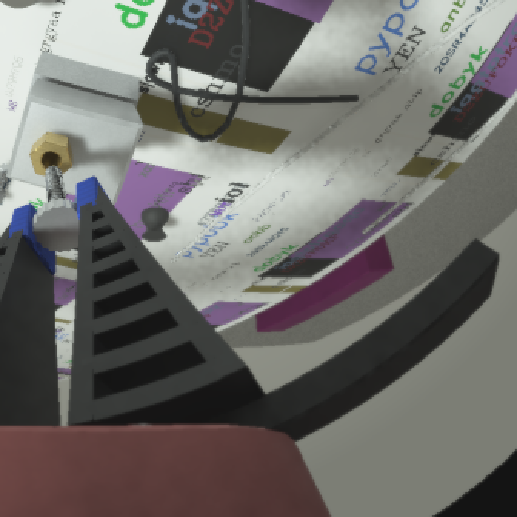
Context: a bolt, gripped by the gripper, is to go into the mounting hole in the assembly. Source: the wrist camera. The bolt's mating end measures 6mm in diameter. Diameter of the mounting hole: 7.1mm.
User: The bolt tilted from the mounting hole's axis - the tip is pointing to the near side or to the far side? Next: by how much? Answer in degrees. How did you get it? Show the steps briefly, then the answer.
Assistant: If it were straight, the bolt would be seen about 25° from end-on
It's seen about 20° from end-on
Its tail end leans 25 - 20 = 5° to the near side, so its tip points to the far side
Answer: 5° to the far side
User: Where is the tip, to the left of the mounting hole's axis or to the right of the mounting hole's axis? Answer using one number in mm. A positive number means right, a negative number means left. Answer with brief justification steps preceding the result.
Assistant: Tip at [53, 172], mounting hole at [50, 161]
Gap along the axis ≈ 2.8 mm
Pushed straight in, it lands at [53, 169]
Its miss has a component of 4.4 px right
Scale that way ≈ 2.74 px/mm
Offset = 4.4 / 2.74 = 1.6 mm
Answer: 1.6
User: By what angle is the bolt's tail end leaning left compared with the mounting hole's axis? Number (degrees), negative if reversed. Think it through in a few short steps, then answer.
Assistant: Tip at [53, 172]
30 mm back along its center line: [57, 206]
If it were straight, that would be at [47, 213]
The difference has a component of 9.5 px right
At about 3.43 px/mm, that's 9.5 / 3.43 = 2.8 mm
Its tail end leans asin(2.8 / 30) = 5° that way, so its tip points left
Answer: -5
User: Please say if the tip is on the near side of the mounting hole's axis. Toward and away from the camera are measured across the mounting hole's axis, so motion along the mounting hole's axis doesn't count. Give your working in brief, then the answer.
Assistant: Tip at [53, 172], mounting hole at [50, 161]
Gap along the axis ≈ 2.8 mm
Pushed straight in, it lands at [53, 169]
Its miss has a component of 8.0 px to the far side
Scale that way ≈ 2.4 px/mm
Offset = 8.0 / 2.4 = 3.3 mm
Answer: no
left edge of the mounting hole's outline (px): [41, 159]
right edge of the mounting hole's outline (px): [60, 162]
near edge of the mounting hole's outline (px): [52, 152]
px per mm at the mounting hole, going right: 2.7
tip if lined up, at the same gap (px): [50, 164]
